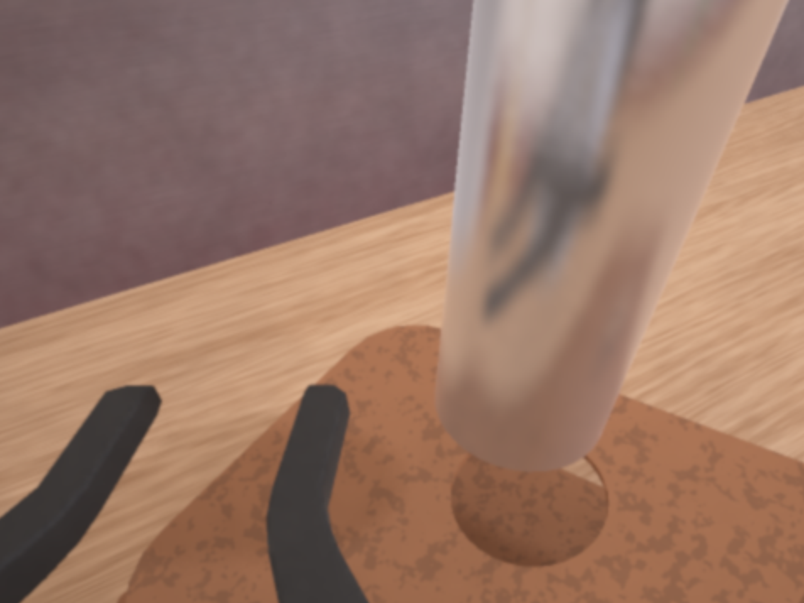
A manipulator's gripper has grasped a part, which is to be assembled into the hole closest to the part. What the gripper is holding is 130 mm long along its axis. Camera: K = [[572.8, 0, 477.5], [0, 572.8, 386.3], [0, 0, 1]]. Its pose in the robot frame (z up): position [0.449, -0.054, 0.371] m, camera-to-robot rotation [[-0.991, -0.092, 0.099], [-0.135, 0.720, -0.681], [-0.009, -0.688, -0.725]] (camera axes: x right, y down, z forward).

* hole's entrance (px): (528, 492)
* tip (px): (520, 401)
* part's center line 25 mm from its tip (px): (549, 287)
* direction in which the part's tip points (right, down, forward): [-0.12, 0.70, 0.71]
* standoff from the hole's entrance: 26 mm
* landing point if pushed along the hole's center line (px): (514, 482)
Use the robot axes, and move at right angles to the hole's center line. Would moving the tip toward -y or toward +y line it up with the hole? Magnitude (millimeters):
2 mm +y
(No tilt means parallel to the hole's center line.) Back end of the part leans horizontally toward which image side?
Right
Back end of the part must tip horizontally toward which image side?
Left
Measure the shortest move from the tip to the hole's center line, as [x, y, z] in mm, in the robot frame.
[-3.2, 2.1, 0.0]
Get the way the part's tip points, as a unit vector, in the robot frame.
[0.13, 0.03, -0.99]
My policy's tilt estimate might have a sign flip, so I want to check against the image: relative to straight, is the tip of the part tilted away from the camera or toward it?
The tip is tilted toward the camera.
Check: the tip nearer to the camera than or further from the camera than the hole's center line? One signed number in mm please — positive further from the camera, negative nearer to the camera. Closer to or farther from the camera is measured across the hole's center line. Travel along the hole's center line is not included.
2
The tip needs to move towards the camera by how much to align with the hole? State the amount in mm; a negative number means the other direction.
2
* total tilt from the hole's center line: 8 degrees
